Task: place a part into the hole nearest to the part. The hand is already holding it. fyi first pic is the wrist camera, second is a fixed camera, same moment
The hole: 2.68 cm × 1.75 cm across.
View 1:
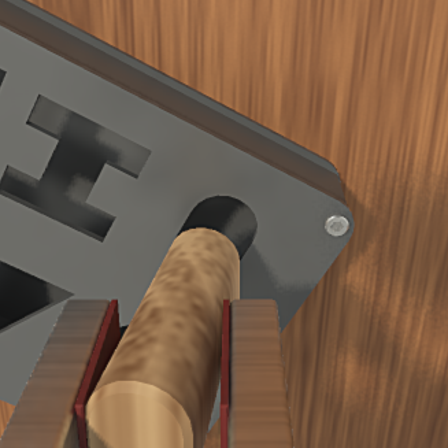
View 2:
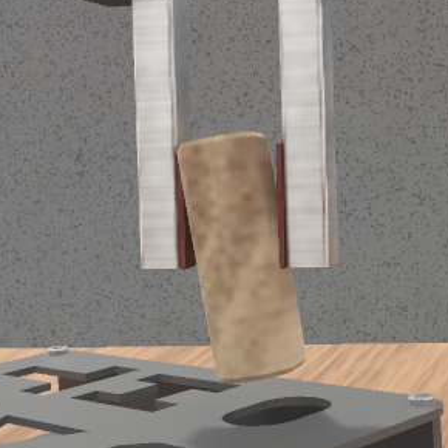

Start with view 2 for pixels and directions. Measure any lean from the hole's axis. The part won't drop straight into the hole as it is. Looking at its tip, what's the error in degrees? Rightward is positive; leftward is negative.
+6.0°
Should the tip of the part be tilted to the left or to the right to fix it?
The tip should be tilted to the left.
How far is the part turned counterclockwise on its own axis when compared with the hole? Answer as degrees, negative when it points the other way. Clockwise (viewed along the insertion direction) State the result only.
28.9
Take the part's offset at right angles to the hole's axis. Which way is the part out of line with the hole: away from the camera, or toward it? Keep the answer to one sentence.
It is out of line toward the camera.
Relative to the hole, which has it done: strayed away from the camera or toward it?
toward
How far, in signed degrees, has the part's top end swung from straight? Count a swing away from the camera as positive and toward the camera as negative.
+5.8°
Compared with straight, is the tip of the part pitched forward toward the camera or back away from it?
The tip is pitched forward toward the camera.
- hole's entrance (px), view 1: (213, 240)
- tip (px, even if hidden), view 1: (205, 275)
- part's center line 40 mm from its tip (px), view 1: (157, 404)
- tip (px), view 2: (263, 372)
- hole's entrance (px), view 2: (277, 410)
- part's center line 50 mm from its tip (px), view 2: (222, 142)
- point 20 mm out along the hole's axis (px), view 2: (270, 319)
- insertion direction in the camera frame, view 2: [0.08, 0.99, 0.08]
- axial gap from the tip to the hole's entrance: 9.2 mm
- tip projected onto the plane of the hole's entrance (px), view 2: (266, 415)
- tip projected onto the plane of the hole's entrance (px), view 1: (208, 253)
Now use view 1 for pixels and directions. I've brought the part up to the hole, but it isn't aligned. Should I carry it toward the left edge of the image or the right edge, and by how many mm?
The right edge, 1.0 mm
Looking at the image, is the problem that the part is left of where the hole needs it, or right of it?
It's left of it.
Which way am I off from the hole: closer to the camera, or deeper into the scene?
Deeper into the scene.
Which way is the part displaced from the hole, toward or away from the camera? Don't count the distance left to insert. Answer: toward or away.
away
